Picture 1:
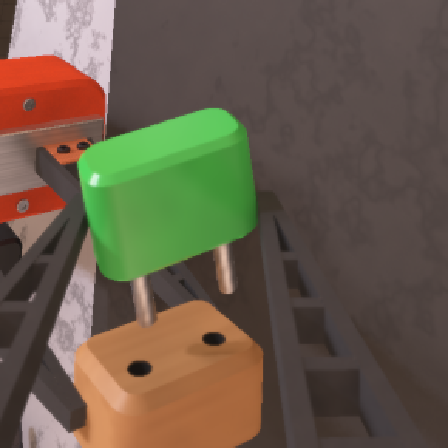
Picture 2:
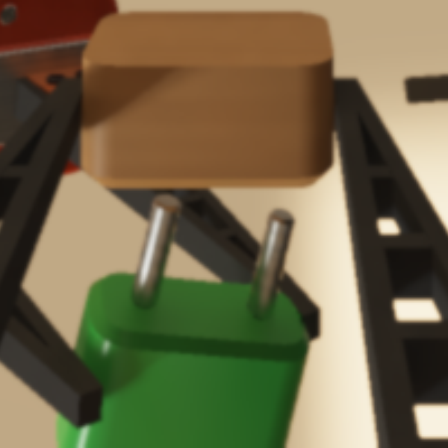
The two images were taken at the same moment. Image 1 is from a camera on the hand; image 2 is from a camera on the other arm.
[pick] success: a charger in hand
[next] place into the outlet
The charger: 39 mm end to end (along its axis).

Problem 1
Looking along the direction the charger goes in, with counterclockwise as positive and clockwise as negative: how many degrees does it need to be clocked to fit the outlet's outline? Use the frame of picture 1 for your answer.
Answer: 14°

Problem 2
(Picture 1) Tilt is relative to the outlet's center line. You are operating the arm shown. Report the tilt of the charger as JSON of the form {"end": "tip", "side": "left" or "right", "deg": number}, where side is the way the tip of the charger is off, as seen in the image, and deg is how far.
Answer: {"end": "tip", "side": "right", "deg": 10}

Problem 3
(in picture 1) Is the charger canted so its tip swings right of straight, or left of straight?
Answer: Right

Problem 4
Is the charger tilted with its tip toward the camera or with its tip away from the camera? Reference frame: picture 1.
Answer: It's tilted 10° with its tip away from the camera.

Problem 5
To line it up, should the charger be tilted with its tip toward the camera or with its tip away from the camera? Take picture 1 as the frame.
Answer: Tilt it 10° with its tip toward the camera.

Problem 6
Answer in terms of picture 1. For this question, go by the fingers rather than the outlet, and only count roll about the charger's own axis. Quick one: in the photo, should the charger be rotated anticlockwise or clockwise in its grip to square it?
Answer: It should be rotated clockwise in its grip.

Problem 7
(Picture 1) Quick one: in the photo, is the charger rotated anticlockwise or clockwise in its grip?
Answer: It's rotated anticlockwise in its grip.

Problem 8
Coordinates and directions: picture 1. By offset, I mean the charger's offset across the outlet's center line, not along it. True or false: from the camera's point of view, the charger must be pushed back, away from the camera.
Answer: False

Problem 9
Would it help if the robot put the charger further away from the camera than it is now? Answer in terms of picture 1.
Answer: No

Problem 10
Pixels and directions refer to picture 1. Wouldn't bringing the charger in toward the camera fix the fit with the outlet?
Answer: Yes

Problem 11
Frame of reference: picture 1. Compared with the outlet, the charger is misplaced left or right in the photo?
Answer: Right

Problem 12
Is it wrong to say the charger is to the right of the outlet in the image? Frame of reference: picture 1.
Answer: No
